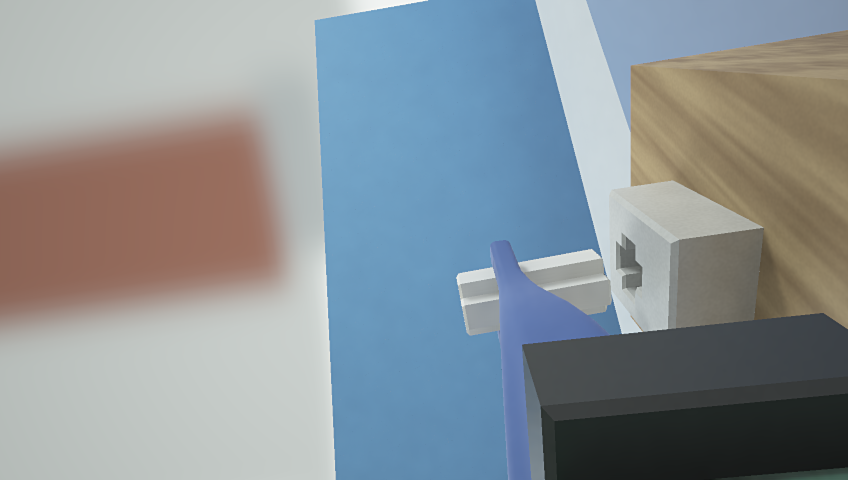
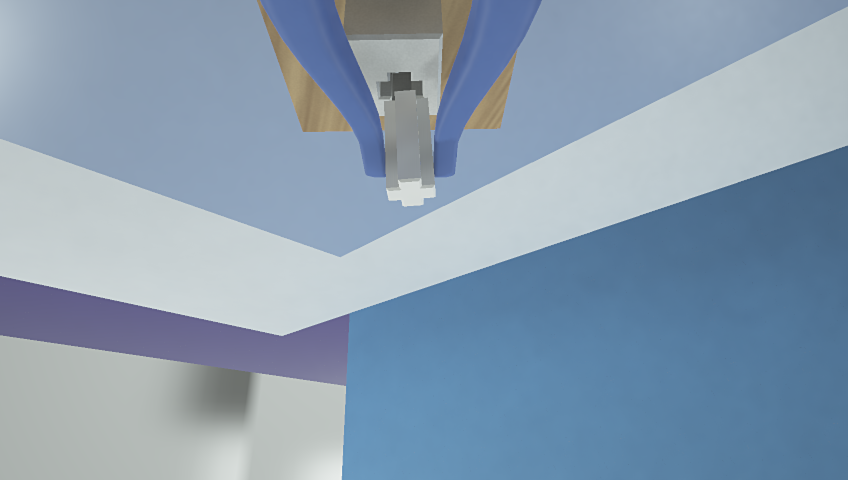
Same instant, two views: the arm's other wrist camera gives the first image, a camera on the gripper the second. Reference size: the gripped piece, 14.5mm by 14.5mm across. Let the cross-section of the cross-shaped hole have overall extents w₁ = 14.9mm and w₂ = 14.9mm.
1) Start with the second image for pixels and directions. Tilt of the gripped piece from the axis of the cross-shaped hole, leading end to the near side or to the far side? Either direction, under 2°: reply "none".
none

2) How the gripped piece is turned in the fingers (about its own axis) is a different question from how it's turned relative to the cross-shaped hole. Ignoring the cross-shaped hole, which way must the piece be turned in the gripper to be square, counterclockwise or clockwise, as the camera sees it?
It must be turned clockwise in the gripper.

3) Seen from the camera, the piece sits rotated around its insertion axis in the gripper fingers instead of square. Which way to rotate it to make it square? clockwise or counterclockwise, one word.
clockwise

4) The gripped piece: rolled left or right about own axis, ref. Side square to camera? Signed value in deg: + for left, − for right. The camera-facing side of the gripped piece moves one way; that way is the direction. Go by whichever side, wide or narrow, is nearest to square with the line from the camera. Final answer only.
3

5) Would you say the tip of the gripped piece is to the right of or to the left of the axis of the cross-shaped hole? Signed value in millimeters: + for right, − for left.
2

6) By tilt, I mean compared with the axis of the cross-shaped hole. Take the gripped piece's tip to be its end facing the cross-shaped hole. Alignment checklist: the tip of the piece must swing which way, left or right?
right

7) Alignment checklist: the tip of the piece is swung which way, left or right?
left

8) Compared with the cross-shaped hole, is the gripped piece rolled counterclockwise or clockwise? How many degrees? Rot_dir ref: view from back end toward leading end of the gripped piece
counterclockwise, 3°

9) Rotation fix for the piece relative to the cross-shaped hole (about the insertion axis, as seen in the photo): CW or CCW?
CW

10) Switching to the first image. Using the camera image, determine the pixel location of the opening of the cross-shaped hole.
x=628, y=268

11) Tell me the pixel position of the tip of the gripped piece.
x=601, y=279

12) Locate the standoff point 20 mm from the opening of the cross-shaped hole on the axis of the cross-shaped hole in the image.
x=548, y=279

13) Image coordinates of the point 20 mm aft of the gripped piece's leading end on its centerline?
x=522, y=293

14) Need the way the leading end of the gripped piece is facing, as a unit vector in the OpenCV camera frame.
[0.98, -0.18, -0.05]

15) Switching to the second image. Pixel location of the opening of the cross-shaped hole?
x=401, y=90

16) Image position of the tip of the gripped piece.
x=406, y=105

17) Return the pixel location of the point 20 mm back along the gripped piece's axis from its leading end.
x=409, y=152

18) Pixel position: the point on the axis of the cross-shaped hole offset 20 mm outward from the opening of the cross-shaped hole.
x=401, y=137

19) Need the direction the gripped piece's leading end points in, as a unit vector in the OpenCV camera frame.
[-0.06, -0.88, 0.46]

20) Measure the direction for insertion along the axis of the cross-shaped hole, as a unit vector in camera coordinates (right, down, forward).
[-0.02, -0.90, 0.44]

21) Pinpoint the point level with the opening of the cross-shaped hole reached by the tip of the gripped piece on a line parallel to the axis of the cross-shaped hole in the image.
x=406, y=89

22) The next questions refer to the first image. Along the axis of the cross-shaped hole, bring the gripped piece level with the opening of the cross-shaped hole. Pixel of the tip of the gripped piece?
x=628, y=275
